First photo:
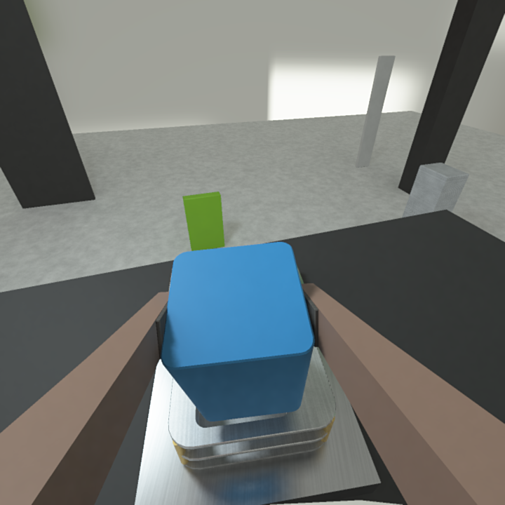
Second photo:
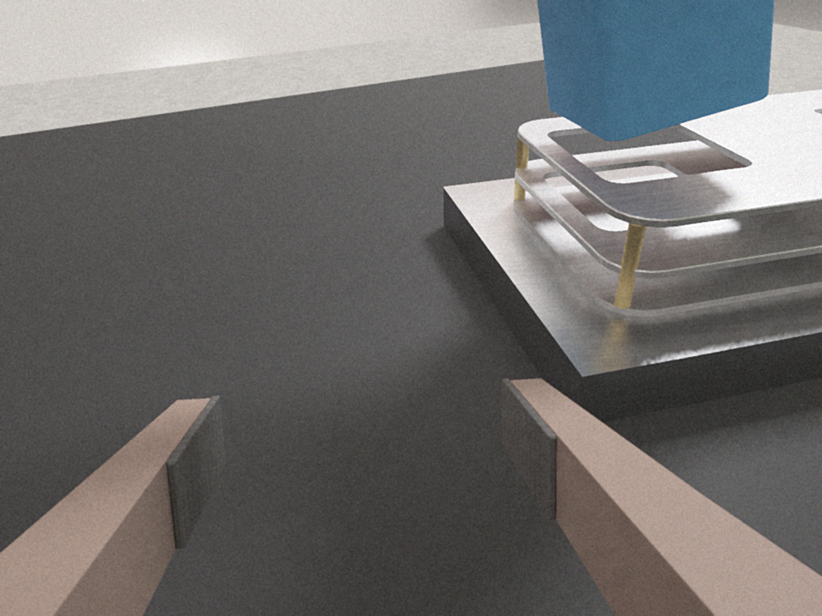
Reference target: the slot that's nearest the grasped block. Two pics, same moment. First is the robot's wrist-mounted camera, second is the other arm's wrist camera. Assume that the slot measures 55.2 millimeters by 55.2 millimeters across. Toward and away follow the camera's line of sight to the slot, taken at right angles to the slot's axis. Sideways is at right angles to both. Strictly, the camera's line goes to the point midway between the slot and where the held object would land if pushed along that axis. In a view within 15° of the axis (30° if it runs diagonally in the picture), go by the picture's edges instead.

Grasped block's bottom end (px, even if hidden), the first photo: (249, 365)
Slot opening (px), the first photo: (240, 376)
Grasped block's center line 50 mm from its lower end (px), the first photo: (241, 325)
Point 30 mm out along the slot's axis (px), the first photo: (238, 348)
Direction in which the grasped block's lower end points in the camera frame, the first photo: [0.05, 0.67, 0.74]
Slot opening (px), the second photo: (643, 147)
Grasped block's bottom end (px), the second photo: (649, 103)
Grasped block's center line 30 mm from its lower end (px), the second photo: (646, 8)
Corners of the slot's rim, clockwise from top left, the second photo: (541, 132), (668, 118), (761, 165), (611, 184)
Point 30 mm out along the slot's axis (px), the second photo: (658, 61)
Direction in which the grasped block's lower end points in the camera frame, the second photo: [0.22, 0.83, 0.51]
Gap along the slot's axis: 17.9 mm
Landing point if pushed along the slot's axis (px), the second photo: (639, 154)
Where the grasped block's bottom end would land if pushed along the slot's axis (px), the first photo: (249, 381)
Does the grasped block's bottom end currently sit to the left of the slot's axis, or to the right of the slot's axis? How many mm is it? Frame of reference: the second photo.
Left, 0.7 mm
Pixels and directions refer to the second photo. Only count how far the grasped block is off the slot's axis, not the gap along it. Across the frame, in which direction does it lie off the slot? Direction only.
left
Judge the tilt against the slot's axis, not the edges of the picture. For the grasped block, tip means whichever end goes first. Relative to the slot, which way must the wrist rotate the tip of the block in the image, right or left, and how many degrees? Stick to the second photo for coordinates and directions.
Left, 11 degrees
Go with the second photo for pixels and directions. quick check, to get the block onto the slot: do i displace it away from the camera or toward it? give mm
away from the camera, 7.1 mm
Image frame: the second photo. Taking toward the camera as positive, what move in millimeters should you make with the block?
-7.1 mm
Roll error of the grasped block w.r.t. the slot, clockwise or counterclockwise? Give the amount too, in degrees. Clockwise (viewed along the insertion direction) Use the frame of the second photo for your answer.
Clockwise, 3 deg
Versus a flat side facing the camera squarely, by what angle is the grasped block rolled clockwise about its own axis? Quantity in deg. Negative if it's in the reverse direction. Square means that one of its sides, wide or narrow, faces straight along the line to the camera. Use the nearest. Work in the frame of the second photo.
-28
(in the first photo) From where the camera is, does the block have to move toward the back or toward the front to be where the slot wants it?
back
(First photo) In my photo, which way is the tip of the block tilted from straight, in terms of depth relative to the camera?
Away from the camera
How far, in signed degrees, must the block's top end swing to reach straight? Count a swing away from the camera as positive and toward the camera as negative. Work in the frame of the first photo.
+11°
